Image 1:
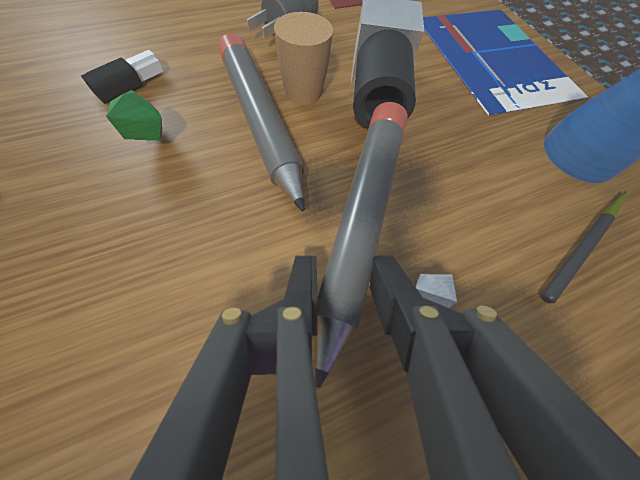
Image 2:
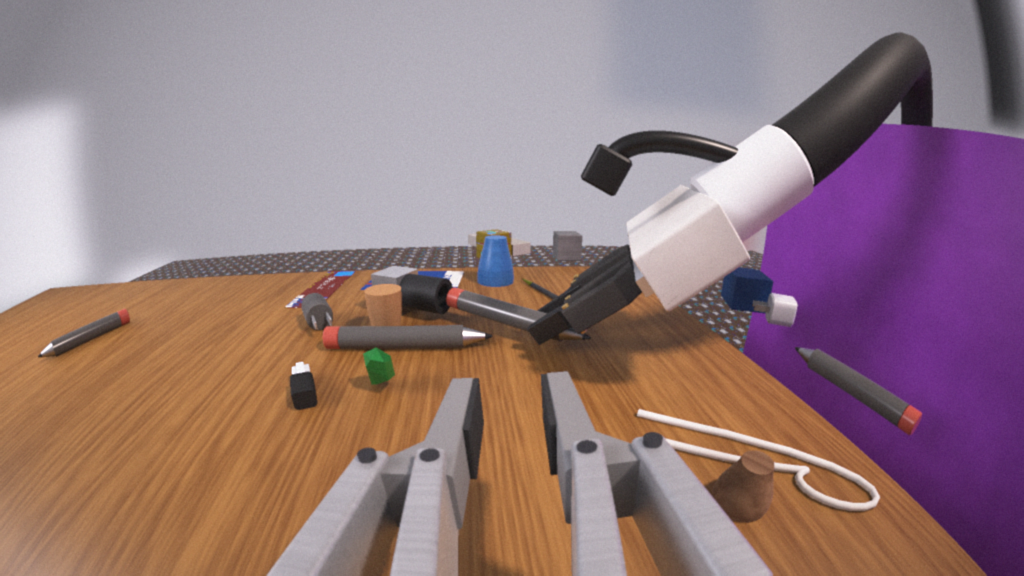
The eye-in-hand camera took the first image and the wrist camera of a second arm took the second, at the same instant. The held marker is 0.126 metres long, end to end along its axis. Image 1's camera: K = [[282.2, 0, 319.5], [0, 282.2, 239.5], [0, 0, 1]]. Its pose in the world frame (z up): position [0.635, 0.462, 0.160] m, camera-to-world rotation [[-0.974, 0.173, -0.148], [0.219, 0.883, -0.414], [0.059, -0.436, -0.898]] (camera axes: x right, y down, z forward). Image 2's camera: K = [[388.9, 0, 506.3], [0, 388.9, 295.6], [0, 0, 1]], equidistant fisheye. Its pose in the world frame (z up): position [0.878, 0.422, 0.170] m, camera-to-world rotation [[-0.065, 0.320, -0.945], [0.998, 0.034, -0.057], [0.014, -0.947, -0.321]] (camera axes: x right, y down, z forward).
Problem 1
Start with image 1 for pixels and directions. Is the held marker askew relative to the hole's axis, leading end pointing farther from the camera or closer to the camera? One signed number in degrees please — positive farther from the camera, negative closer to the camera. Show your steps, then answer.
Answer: Leading end at (390, 115)
50 mm back along its center line: (368, 197)
If it were straight, that would be at (390, 198)
The difference has a component of 0.0 px farther from the camera
At about 1.37 px/mm, that's 0.0 / 1.37 = 0.0 mm
Its tail end leans asin(0.0 / 50) = 0° that way
Answer: 0
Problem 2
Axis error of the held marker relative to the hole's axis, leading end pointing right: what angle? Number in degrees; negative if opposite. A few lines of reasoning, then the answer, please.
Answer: Leading end at (390, 115)
50 mm back along its center line: (368, 197)
If it were straight, that would be at (390, 198)
The difference has a component of 21.8 px left
At about 2.4 px/mm, that's 21.8 / 2.4 = 9.1 mm
Its tail end leans asin(9.1 / 50) = 10° that way, so its leading end points right
Answer: 10
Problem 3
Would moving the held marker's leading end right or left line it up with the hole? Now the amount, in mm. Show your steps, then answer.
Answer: Leading end at (390, 115), hole at (383, 105)
Gap along the axis ≈ 5.7 mm
Pushed straight in, it lands at (390, 107)
Its miss has a component of 6.7 px right
Scale that way ≈ 2.04 px/mm
Offset = 6.7 / 2.04 = 3.3 mm
Answer: left, 3.3 mm
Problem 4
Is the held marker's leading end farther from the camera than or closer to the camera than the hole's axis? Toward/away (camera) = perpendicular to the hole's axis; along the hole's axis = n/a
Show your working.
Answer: Image 1: leading end at (390, 115), hole at (383, 105)
Image 2: leading end at (452, 296), hole at (444, 296)
Let g be the gap along the axis, d the offset away from image 1's camera, and s the offset to the right in image 1
s ≈ 3.3 mm
In image 1 it looks 4.7 mm out along the axis: 0.62 g + 0.79 d - 0.01 s = 4.7
In image 2 it looks -0.7 mm across the axis (down is positive): 0.8 d - 0.6 s = -0.7
Solving: g = 5.6 mm, d = 1.6 mm
Answer: farther
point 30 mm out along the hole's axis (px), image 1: (382, 150)
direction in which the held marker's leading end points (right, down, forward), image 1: [0.29, -0.87, 0.39]
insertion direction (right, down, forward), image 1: [0.11, -0.89, 0.44]
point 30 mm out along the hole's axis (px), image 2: (475, 301)
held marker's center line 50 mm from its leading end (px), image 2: (500, 311)
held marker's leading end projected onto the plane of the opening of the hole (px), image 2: (446, 296)
